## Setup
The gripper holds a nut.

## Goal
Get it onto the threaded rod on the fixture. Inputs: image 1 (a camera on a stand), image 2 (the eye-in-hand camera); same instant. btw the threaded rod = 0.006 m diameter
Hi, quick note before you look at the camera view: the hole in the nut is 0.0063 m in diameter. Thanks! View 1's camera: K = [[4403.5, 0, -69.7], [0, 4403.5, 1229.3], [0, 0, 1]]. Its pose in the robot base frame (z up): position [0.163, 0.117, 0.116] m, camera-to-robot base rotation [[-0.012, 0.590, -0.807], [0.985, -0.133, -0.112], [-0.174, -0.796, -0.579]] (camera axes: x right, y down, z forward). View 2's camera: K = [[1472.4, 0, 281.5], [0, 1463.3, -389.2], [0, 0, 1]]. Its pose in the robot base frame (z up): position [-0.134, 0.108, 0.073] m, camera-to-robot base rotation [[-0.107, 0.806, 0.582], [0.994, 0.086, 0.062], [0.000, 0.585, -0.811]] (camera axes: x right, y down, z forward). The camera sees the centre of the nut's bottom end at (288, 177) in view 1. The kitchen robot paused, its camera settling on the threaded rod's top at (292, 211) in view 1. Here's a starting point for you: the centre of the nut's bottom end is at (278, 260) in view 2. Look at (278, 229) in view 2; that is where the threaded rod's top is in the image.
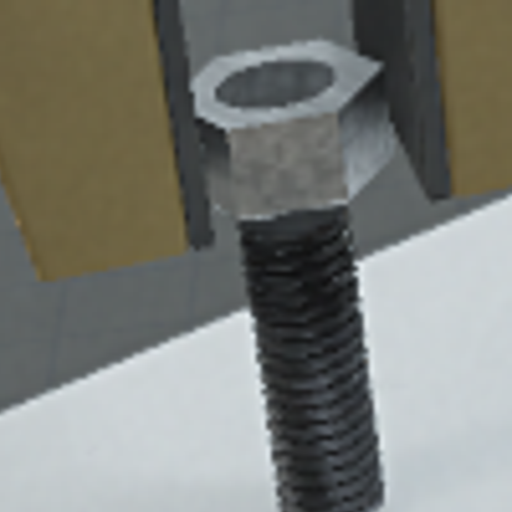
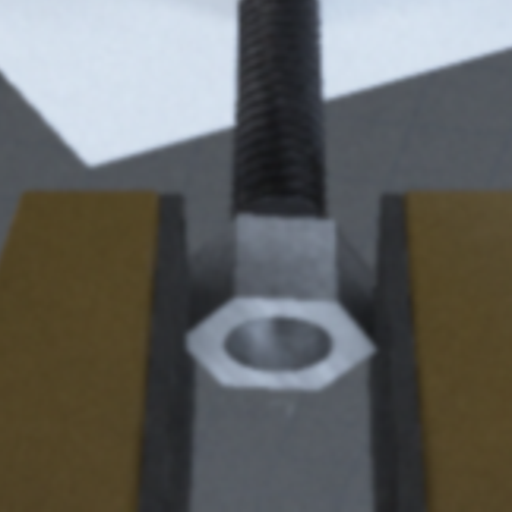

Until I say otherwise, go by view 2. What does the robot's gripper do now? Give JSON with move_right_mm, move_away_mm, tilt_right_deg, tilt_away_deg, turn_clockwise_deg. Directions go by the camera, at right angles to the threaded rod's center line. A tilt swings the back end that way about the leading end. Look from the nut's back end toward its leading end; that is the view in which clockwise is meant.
{"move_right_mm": 0.0, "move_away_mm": -0.1, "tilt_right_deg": 0, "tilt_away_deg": 0, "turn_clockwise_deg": 0}
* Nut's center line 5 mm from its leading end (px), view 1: (275, 85)
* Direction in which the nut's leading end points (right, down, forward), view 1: [0.17, 0.79, 0.58]
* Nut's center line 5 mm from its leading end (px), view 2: (278, 343)
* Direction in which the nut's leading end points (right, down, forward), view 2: [0.00, -0.59, 0.81]
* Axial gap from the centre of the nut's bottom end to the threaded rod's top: 0.2 cm
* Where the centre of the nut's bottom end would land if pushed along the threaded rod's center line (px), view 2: (278, 230)
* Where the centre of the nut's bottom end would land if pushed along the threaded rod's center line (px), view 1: (292, 212)
